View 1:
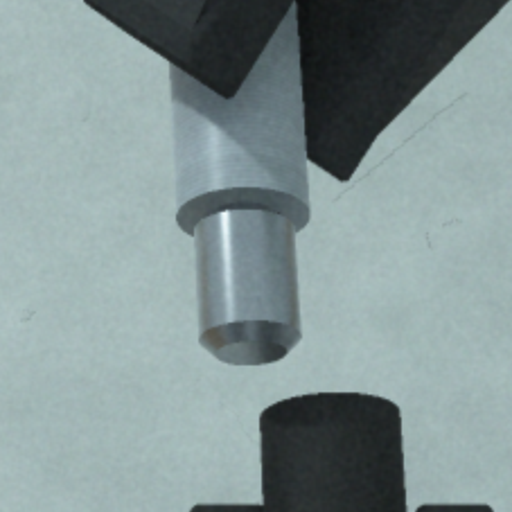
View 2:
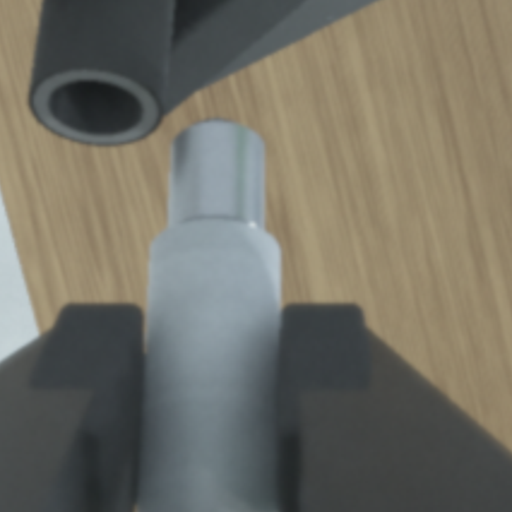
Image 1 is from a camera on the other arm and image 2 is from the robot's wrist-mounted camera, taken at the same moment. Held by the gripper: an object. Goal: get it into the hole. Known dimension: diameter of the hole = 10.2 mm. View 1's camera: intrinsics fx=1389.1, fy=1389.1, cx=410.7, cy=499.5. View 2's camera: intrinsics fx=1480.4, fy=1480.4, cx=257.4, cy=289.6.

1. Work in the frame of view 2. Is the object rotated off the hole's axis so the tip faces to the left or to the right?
Left
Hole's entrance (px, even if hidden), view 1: [330, 416]
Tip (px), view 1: [251, 353]
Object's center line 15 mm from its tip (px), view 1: [243, 208]
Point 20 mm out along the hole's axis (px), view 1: [321, 237]
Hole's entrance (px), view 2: [95, 107]
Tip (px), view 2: [218, 137]
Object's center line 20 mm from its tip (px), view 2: [213, 305]
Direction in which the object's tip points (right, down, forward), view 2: [0.01, -0.88, 0.48]
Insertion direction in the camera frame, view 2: [0.05, -0.88, 0.48]
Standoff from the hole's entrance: 2.8 mm
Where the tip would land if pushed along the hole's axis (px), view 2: [220, 114]
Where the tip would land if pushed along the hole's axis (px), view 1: [252, 381]

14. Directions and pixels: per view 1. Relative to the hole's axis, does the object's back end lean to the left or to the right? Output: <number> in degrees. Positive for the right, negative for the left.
-1

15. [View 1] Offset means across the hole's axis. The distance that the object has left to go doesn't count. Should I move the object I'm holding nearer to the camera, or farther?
I should move it farther.

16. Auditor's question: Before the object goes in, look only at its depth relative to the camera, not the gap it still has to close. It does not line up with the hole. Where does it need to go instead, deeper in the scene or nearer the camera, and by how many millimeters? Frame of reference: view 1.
Deeper in the scene, 10.8 mm
